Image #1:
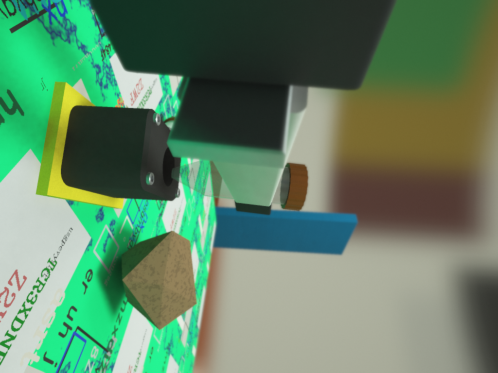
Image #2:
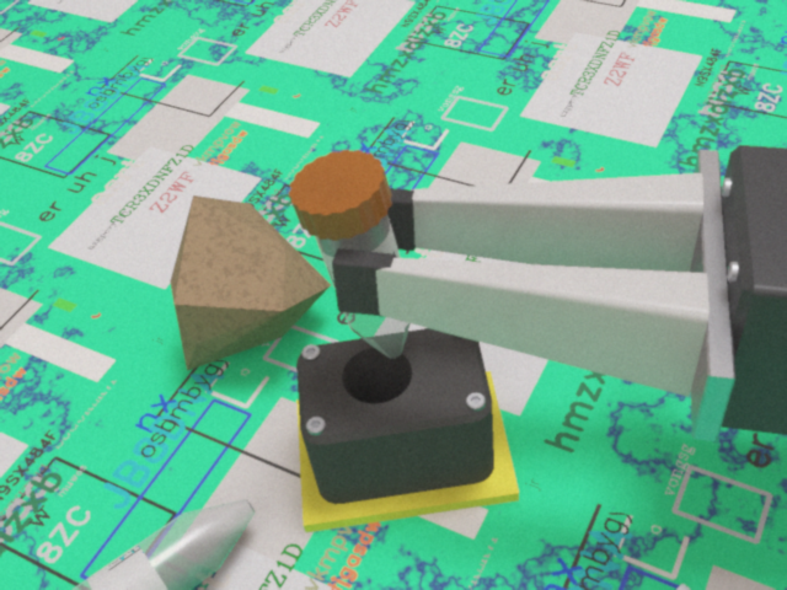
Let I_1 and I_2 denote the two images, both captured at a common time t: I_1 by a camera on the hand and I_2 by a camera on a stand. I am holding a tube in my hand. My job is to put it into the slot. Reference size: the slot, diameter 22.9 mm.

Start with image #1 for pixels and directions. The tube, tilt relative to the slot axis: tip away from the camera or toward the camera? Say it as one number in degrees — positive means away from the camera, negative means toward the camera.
-6

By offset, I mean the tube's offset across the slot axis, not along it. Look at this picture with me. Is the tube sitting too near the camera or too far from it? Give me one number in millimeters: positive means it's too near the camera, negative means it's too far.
+7.3 mm

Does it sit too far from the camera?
No.

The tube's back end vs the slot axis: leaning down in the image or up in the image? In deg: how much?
Down, 4°

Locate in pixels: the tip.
[172, 173]

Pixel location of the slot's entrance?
[169, 166]

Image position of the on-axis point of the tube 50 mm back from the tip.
[262, 183]

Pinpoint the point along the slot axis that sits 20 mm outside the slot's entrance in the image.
[203, 168]

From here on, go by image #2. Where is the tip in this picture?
[393, 351]

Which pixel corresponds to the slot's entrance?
[377, 374]

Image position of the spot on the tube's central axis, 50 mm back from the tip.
[356, 241]

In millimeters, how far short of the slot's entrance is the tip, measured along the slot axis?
4.3 mm

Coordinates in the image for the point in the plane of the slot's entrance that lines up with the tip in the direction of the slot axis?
[395, 360]

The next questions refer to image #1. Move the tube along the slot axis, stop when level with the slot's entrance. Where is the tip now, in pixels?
[164, 172]

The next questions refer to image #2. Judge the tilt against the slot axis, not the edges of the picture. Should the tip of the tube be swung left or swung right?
It should be swung left.

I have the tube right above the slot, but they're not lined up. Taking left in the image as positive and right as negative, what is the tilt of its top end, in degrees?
6°
